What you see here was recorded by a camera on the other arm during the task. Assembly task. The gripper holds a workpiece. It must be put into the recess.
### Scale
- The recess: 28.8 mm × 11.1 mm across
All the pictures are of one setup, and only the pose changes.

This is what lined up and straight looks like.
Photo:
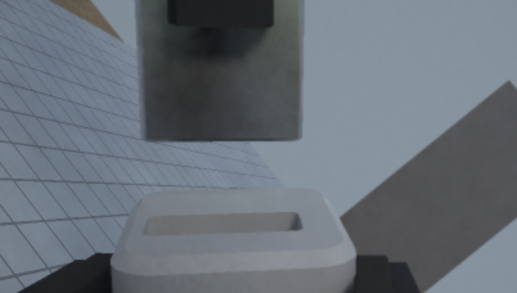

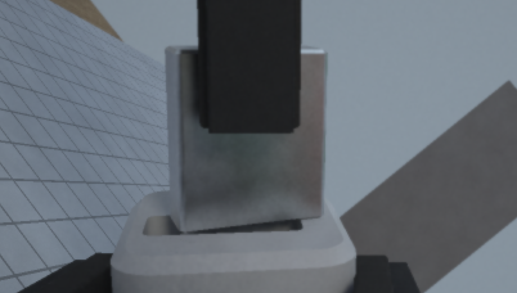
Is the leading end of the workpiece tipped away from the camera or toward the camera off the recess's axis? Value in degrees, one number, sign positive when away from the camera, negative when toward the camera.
0

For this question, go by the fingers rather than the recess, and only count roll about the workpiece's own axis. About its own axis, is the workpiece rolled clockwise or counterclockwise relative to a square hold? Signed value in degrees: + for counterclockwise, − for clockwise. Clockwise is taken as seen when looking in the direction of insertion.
+14

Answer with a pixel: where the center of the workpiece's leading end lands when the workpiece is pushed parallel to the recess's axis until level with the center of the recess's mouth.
(248, 219)

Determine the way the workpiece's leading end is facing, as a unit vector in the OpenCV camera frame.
[-0.04, 0.97, 0.24]

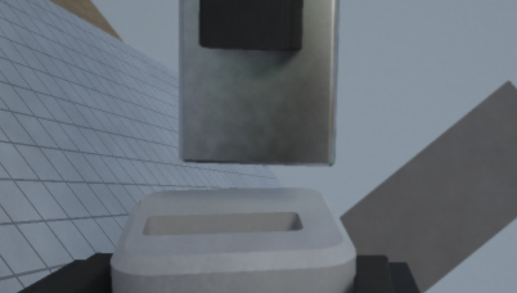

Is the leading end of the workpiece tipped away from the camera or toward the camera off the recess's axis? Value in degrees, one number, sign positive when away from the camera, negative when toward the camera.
-6

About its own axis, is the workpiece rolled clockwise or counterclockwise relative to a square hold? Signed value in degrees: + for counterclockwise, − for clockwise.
+3

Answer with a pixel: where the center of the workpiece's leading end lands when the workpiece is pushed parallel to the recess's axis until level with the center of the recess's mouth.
(259, 222)

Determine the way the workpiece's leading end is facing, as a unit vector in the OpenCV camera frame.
[-0.03, 0.99, 0.13]

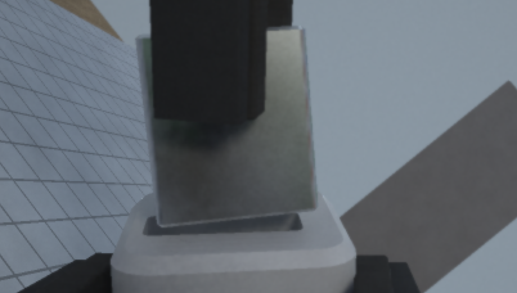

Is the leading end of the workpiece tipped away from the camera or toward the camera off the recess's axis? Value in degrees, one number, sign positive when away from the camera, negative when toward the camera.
-5

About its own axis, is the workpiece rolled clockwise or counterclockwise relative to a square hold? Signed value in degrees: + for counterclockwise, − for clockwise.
+17

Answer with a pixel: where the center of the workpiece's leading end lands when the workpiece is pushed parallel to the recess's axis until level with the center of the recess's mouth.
(239, 231)

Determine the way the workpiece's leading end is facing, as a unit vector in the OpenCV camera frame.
[0.06, 0.98, 0.17]

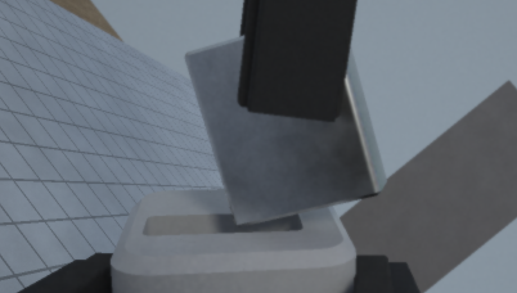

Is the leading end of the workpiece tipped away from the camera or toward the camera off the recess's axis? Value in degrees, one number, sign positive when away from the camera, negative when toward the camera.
-8

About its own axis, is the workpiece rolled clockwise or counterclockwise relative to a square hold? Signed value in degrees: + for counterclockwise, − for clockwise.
-19

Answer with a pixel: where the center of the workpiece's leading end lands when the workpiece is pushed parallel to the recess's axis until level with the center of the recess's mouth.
(312, 229)

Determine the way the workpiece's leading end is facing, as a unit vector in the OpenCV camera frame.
[0.26, 0.96, 0.13]
